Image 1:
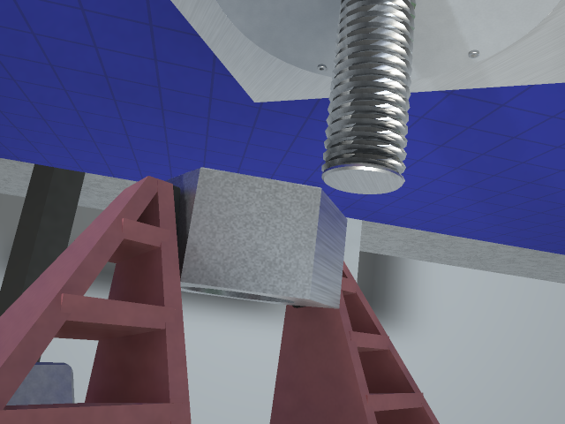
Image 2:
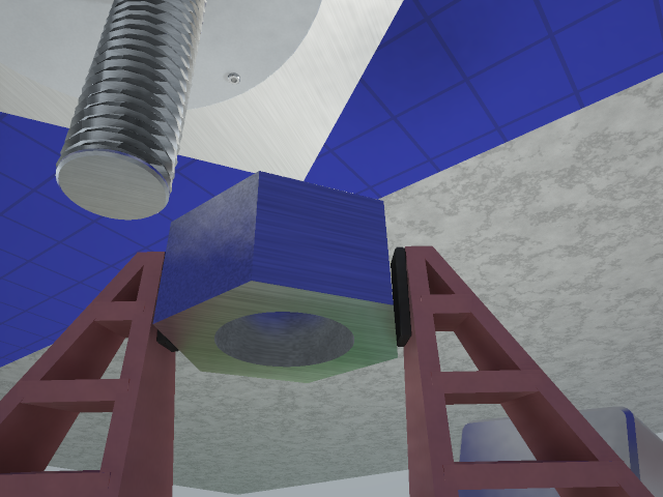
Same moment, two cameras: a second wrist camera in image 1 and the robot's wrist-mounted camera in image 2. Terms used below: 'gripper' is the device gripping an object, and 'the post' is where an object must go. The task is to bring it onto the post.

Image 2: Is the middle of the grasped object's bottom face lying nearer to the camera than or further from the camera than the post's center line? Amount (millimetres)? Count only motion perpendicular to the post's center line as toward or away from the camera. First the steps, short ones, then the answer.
Image 2: leading end at (288, 244), post at (113, 190)
Image 1: leading end at (251, 202), post at (361, 182)
Let g be the gap along the axis, d the offset away from image 2's camera, and s the offset to the right in image 2
s ≈ 35.7 mm
In image 2 it looks 1.6 mm out along the axis: 0.81 g + 0.58 d - 0.11 s = 1.6
In image 1 it looks -23.6 mm across the axis (right is positive): 0.95 d - 0.3 s = -23.6
Solving: g = 16.5 mm, d = -13.6 mm
Answer: Nearer, 13.6 mm

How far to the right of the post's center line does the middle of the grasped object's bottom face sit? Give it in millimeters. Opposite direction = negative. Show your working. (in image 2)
Leading end at (288, 244), post at (113, 190)
Gap along the axis ≈ 16.4 mm
Pushed straight on, it lands at (289, 179)
Its miss has a component of 173.0 px to the right
Scale that way ≈ 4.84 px/mm
Offset = 173.0 / 4.84 = 35.7 mm
Answer: +35.7
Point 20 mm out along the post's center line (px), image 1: (355, 251)
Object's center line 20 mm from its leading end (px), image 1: (238, 293)
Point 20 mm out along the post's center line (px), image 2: (92, 270)
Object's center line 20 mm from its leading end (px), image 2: (285, 340)
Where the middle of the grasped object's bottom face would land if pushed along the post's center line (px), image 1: (261, 133)
